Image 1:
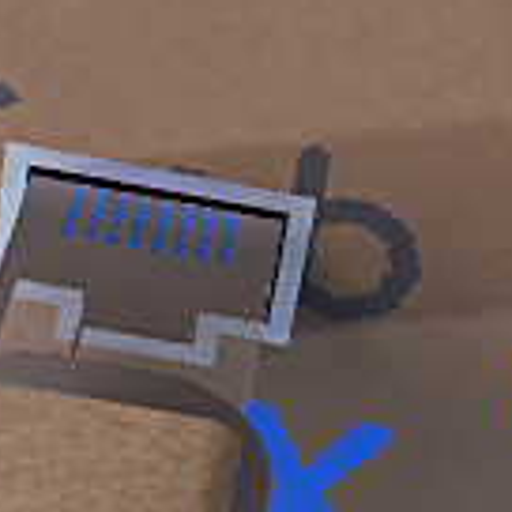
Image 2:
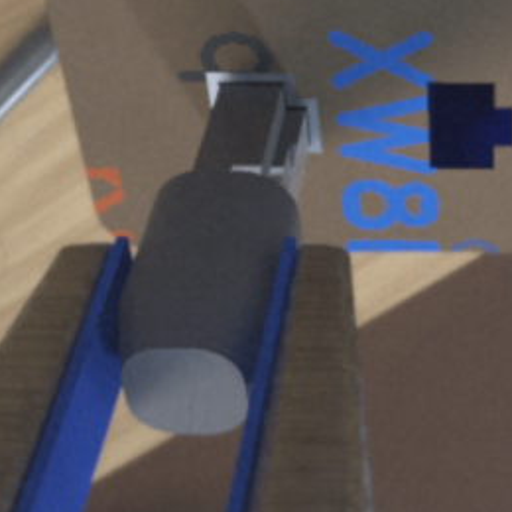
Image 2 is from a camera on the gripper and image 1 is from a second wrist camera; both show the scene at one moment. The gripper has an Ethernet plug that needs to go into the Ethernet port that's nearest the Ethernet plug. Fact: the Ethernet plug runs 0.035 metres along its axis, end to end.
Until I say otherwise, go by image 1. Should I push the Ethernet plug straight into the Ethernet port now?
Yes. It's lined up and straight, so slide it straight in.
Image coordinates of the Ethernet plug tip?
(150, 249)
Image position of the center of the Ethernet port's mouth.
(150, 245)
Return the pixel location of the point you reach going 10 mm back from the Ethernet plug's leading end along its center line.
(110, 394)
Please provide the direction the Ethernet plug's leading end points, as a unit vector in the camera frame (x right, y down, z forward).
[-0.01, -0.56, 0.83]
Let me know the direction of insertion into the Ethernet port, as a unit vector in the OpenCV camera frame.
[-0.01, -0.56, 0.83]
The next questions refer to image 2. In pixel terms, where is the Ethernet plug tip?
(257, 126)
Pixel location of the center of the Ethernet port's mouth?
(256, 125)
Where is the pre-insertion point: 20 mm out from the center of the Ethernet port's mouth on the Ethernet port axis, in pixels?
(221, 259)
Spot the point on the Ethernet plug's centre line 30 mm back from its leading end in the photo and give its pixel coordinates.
(198, 342)
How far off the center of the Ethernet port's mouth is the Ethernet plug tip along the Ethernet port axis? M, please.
0.0002 m
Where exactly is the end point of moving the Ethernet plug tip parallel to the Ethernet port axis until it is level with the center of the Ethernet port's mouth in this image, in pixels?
(257, 124)
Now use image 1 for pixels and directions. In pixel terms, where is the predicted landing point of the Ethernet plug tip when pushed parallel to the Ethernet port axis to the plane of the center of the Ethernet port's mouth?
(150, 246)
